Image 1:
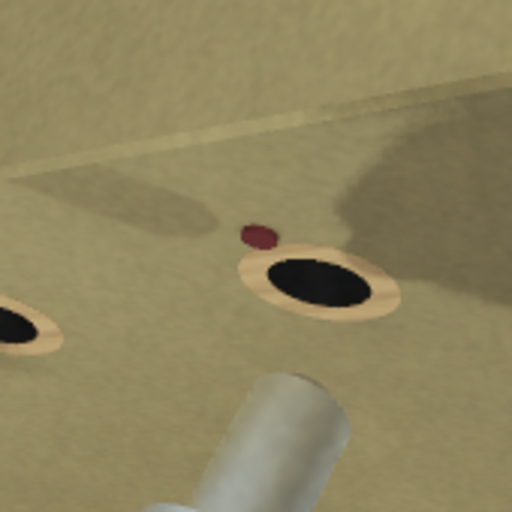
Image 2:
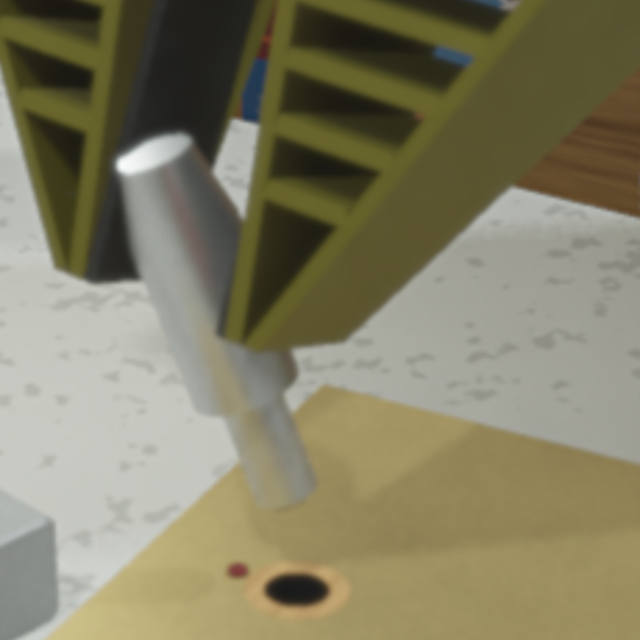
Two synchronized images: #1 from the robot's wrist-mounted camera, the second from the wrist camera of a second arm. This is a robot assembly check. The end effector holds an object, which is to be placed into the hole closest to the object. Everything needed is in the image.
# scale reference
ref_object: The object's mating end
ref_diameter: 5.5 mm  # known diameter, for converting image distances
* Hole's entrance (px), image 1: (319, 282)
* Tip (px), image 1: (307, 398)
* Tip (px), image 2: (289, 499)
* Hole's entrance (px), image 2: (296, 590)
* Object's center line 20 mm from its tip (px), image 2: (209, 293)
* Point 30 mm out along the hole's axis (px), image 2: (298, 272)
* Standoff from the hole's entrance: 8 mm
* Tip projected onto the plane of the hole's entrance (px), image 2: (289, 575)
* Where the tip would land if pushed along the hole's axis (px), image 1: (329, 266)
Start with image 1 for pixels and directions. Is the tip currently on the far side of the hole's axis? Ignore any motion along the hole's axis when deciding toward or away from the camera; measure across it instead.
No
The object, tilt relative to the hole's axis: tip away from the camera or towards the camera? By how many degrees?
11 degrees away
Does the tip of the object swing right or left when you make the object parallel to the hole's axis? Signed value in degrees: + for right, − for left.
-16
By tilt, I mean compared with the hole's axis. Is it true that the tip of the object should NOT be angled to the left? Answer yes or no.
no
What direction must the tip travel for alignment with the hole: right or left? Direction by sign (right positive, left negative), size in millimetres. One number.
0
